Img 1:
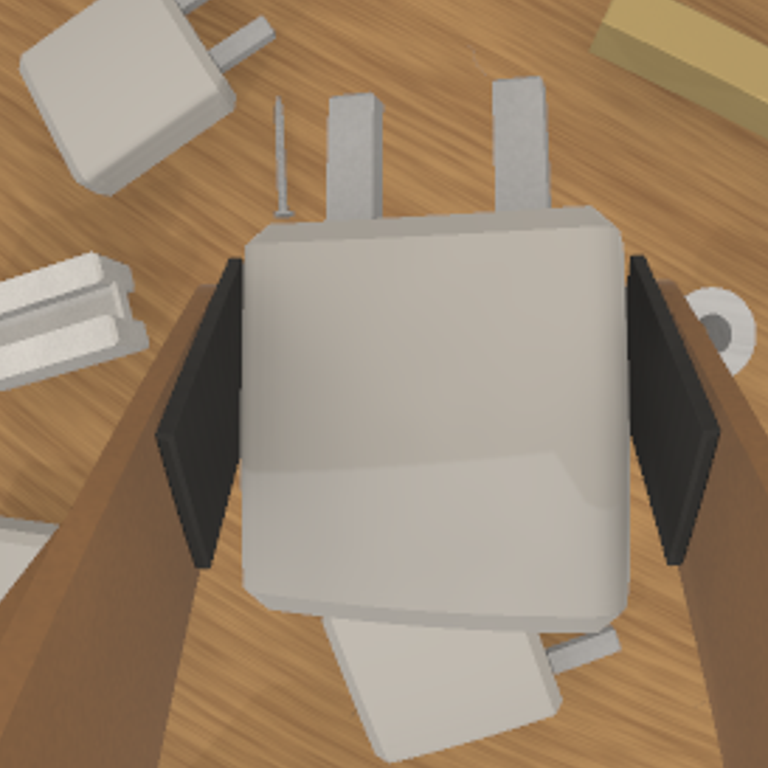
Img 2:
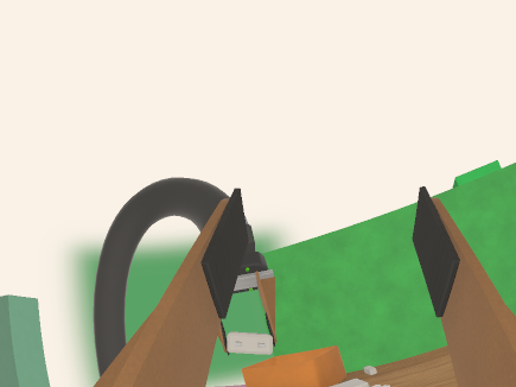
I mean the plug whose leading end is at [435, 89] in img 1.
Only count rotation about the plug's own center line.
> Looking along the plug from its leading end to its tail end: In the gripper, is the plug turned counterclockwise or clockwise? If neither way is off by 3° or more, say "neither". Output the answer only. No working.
Clockwise

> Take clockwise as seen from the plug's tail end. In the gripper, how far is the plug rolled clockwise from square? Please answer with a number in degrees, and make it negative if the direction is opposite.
-15
